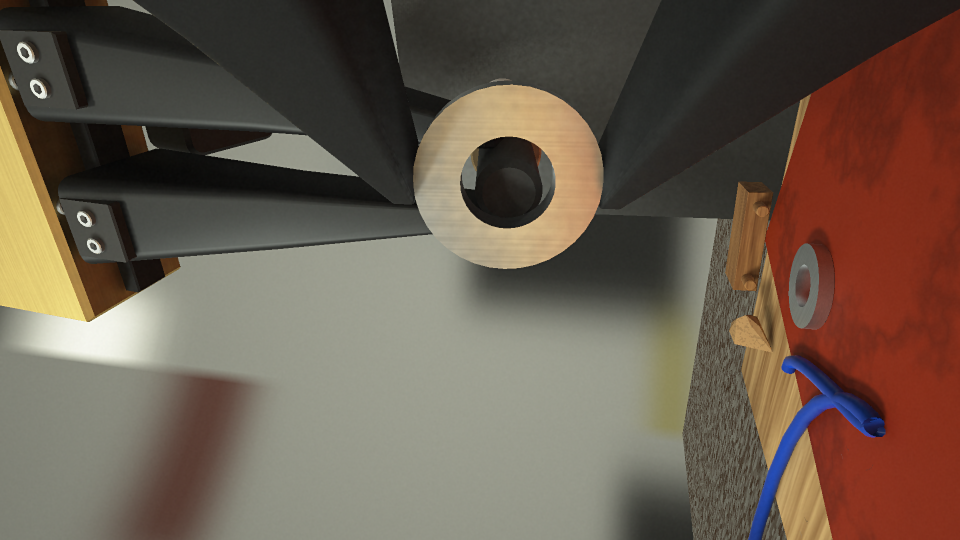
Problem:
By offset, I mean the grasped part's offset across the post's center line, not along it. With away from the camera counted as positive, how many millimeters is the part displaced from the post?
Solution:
-4 mm
